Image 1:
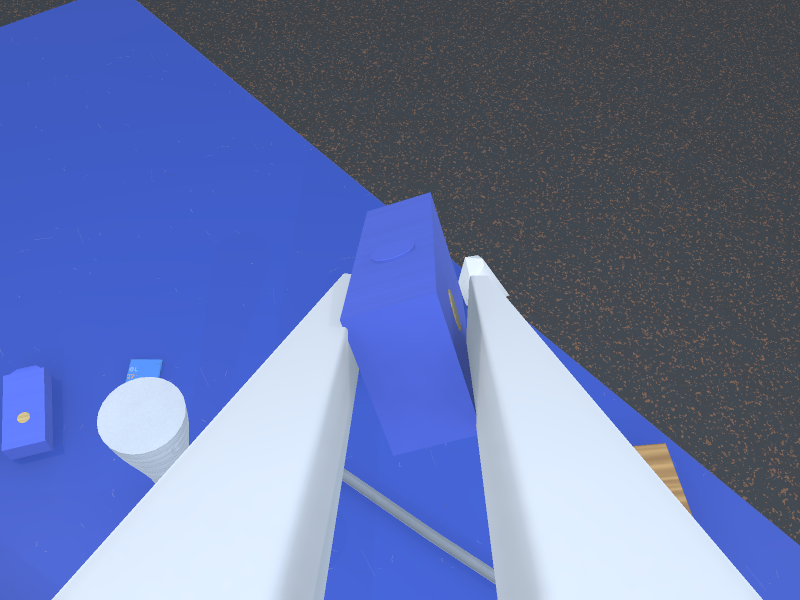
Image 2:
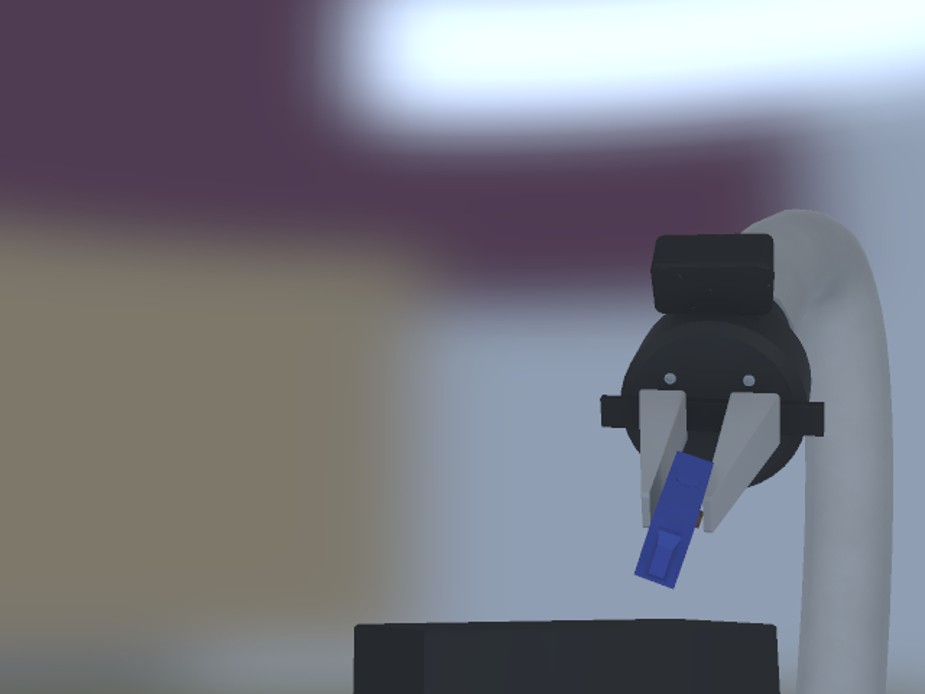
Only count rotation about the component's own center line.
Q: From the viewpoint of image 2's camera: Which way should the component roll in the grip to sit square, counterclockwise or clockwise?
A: Counterclockwise
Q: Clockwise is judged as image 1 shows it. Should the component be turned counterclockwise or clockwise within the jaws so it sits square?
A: Clockwise
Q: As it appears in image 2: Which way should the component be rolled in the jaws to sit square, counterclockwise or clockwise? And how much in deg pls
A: 18 degrees counterclockwise
